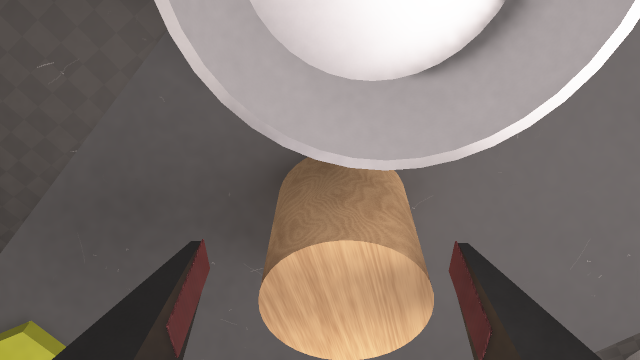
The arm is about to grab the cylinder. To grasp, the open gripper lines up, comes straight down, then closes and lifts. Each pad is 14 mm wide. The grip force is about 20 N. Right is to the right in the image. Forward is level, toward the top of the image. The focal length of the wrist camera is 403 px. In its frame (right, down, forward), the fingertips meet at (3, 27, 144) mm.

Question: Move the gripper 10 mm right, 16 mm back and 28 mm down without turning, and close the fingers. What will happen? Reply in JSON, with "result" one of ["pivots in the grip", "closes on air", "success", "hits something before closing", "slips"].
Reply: {"result": "success"}

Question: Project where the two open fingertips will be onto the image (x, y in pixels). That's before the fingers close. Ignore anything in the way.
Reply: (252, 238) and (452, 239)

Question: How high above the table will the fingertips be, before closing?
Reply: 26 mm
